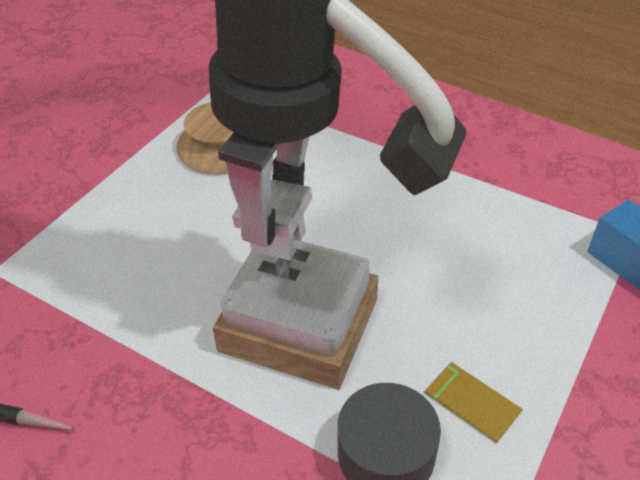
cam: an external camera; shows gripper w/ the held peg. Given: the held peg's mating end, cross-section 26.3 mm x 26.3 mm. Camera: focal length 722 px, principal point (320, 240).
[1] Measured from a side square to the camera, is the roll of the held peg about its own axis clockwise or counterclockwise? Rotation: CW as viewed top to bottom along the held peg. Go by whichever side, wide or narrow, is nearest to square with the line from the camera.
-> Clockwise
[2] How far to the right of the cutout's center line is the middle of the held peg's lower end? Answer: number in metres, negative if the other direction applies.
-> -0.0020
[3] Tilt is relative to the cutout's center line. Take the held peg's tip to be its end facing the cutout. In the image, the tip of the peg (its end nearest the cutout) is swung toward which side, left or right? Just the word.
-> right
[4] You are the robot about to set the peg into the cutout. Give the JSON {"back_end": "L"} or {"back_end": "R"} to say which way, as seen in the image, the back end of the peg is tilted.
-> {"back_end": "L"}
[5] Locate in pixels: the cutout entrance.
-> (284, 261)
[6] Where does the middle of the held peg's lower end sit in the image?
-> (279, 241)
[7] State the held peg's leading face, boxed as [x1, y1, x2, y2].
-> [254, 223, 304, 260]
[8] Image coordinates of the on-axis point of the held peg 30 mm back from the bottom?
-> (273, 207)
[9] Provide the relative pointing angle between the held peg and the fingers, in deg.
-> 8°
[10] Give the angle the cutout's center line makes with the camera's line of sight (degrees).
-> 43°
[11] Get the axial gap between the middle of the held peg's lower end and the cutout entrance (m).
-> 0.0179 m
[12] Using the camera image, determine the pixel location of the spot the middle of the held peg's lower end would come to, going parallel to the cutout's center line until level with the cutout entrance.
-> (281, 260)
